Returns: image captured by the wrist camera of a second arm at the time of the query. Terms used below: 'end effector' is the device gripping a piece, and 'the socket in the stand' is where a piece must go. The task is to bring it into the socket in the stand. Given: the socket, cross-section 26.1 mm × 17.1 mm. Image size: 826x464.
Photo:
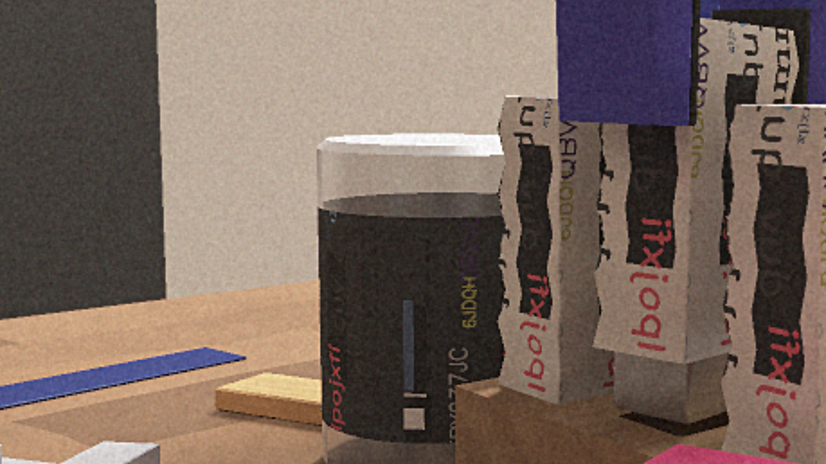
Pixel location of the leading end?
(691, 402)

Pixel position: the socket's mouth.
(702, 413)

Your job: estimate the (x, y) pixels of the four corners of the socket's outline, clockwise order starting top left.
(616, 415), (720, 391), (785, 410), (681, 437)

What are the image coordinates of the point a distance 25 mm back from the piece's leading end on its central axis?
(696, 265)

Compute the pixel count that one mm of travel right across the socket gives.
5.5

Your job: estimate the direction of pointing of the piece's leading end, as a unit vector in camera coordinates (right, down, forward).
[-0.03, 0.99, 0.10]

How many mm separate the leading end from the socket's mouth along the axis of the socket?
2 mm

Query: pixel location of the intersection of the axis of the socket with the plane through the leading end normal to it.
(702, 402)

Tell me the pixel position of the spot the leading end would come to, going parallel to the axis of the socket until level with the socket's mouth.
(691, 413)

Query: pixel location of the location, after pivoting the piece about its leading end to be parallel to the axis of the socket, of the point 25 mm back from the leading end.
(693, 266)

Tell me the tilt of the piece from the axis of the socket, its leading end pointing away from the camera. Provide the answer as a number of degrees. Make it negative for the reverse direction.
-1

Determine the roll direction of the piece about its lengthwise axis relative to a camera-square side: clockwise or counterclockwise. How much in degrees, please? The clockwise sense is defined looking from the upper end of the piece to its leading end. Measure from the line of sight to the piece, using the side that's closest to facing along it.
35° clockwise

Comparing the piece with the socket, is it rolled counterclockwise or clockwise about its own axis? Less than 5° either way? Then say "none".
counterclockwise

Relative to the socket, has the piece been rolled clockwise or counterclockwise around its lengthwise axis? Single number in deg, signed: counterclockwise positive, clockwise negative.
11

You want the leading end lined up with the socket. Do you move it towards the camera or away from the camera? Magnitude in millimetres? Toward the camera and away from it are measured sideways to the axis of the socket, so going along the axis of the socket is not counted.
1 mm away

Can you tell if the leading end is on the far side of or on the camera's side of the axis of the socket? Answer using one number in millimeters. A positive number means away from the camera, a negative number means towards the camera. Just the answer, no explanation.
-1

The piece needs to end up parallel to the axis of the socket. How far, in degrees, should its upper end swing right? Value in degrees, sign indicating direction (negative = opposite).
-1

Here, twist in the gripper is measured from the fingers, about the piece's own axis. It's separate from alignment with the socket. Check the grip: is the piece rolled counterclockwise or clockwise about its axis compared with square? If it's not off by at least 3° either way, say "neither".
neither

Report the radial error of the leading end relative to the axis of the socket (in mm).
2
